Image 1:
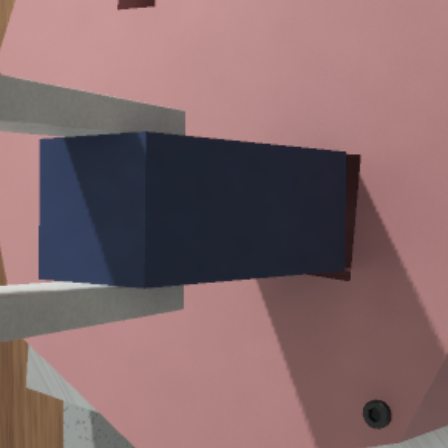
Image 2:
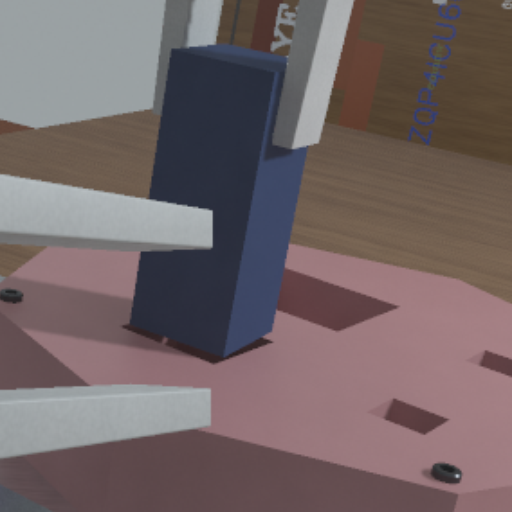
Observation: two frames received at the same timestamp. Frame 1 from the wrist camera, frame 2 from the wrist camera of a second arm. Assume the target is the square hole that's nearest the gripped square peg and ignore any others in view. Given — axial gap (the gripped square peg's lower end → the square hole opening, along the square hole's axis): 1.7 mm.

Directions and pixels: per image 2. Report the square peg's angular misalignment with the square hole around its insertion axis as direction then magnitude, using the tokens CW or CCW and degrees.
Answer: CCW 5
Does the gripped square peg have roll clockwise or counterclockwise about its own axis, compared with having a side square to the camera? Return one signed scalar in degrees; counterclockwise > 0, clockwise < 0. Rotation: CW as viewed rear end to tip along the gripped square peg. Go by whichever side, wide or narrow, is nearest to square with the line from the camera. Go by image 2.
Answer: -26
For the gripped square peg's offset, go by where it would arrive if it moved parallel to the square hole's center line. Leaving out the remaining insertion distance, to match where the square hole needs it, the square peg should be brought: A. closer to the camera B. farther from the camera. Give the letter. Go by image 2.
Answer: A
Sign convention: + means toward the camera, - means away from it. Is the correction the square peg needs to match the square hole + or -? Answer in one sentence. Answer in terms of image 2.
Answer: The correction is +.
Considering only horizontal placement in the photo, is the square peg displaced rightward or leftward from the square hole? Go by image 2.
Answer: It's displaced rightward.
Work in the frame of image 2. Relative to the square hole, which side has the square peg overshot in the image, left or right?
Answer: Right
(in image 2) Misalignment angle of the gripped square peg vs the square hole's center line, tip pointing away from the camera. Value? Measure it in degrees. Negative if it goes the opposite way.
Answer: 1
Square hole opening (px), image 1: (301, 212)
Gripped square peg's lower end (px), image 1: (294, 210)
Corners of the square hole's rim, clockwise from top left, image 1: (256, 149), (361, 154), (350, 281), (247, 264)
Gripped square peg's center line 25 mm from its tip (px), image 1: (234, 210)
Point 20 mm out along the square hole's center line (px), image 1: (253, 212)
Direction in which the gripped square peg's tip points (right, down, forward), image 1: [0.69, 0.00, 0.73]
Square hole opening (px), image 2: (197, 334)
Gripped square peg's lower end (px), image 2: (201, 328)
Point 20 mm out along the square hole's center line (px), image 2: (210, 263)
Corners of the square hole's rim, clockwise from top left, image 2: (119, 326), (182, 307), (274, 341), (214, 364)
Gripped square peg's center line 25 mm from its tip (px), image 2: (217, 239)
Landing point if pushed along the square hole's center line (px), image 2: (200, 334)
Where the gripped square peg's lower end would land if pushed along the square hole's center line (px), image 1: (297, 210)
